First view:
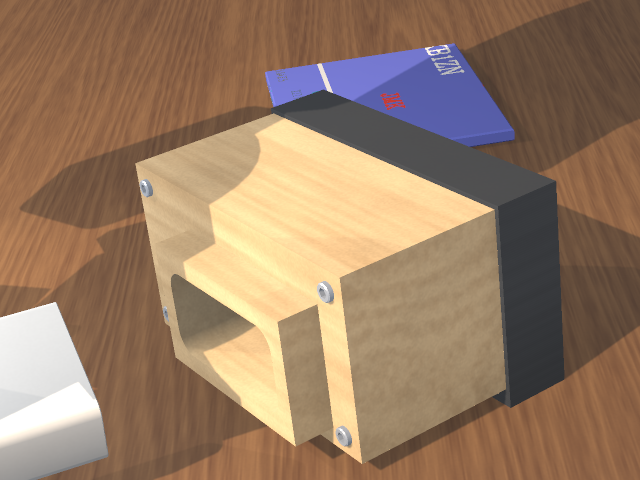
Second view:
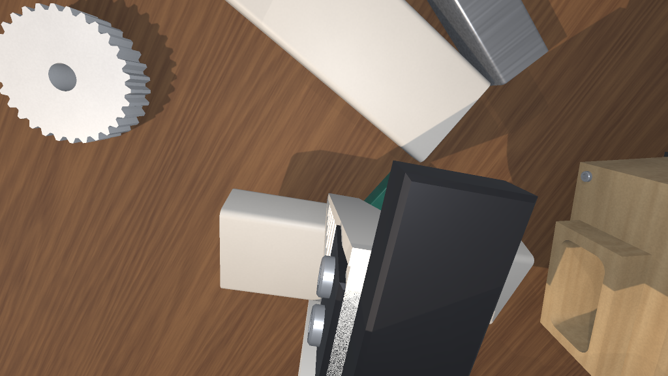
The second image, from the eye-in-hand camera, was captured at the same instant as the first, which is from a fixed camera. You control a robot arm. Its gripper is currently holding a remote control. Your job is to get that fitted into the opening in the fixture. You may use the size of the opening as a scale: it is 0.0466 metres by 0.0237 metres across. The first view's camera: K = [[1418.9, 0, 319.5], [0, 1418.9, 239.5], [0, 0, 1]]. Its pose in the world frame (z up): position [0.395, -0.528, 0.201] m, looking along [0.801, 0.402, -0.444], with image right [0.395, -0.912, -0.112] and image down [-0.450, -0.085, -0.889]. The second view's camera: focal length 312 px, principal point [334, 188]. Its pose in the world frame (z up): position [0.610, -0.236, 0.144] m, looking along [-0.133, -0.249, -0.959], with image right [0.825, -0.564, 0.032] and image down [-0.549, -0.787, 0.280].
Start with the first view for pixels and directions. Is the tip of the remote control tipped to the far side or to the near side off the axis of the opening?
Near side

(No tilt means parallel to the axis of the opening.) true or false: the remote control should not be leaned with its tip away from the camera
false

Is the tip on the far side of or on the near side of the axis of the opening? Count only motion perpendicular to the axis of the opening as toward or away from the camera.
Far side

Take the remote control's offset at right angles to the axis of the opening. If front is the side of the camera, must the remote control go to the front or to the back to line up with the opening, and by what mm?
To the front, 8.8 mm.

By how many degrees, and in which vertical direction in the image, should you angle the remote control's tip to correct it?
7° up

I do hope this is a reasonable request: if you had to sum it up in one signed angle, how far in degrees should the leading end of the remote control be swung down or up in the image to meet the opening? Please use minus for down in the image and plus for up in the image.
+7°

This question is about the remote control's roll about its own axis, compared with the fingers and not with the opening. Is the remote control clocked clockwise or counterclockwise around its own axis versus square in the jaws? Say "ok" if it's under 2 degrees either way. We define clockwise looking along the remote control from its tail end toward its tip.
Clockwise

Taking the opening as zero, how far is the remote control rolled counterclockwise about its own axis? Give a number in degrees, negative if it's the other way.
-15
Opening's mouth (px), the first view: [222, 341]
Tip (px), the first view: [81, 377]
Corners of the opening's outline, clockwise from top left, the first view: [167, 268], [267, 333], [280, 419], [182, 347]
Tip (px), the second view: [501, 279]
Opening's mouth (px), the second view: [573, 295]
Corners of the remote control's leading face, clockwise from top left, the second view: [514, 230], [536, 260], [490, 326], [475, 294]
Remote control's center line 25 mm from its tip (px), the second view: [446, 271]
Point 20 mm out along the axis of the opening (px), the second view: [529, 298]
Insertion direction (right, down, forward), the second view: [1.00, -0.06, 0.02]
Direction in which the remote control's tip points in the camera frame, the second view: [0.98, 0.16, 0.08]
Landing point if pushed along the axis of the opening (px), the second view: [577, 274]
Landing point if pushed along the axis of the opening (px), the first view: [200, 325]

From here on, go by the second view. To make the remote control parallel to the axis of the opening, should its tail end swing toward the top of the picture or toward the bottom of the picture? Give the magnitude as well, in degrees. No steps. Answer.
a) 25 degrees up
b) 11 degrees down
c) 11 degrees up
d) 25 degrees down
b

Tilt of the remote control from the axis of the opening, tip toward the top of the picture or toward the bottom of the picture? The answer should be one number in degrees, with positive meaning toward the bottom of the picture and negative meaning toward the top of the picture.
11

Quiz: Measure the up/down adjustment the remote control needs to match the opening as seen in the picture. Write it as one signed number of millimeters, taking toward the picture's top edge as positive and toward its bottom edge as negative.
-8.4 mm

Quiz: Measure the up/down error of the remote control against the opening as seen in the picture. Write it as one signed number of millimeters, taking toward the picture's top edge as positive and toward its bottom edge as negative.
+8.4 mm
